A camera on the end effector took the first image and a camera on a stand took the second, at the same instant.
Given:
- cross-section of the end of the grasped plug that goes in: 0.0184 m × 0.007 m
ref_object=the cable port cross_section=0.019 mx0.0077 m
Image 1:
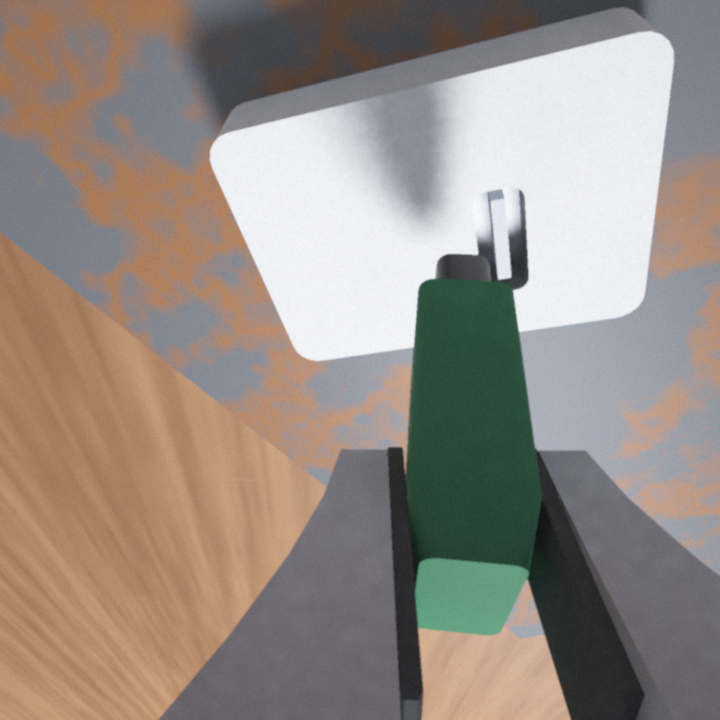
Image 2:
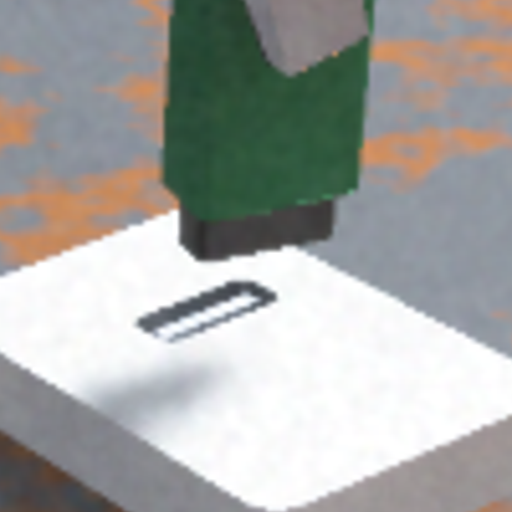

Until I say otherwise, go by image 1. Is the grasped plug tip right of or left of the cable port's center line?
Left

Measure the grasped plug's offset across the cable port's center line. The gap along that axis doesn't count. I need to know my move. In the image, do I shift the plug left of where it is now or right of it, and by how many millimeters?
Right of it, 8.1 mm

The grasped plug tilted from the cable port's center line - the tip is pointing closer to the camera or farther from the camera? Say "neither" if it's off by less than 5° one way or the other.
neither

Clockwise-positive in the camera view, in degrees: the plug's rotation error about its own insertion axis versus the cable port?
14°

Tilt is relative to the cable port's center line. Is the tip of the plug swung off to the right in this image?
Yes.

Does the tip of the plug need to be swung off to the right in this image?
No.

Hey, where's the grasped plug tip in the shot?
(456, 306)

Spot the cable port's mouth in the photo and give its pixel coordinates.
(502, 244)

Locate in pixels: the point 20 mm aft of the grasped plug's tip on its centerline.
(459, 415)

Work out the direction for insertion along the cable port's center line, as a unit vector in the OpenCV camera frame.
[0.05, -0.70, 0.71]

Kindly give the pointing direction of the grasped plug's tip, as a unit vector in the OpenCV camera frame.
[0.10, -0.71, 0.69]

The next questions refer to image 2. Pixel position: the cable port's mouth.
(207, 309)

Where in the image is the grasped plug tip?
(255, 239)

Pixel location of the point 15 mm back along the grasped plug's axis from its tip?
(263, 129)

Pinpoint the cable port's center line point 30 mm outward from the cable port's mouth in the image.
(210, 92)

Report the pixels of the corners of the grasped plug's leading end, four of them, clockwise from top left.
(171, 239), (309, 211), (339, 238), (199, 267)

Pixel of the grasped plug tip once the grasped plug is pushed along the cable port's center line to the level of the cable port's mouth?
(253, 334)

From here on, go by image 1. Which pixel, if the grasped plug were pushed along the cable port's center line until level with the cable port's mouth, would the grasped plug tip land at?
(450, 253)

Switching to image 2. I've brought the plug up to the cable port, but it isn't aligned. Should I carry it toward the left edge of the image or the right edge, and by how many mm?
The left edge, 5.5 mm

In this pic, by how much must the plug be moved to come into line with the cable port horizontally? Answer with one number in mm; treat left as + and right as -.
+5.5 mm
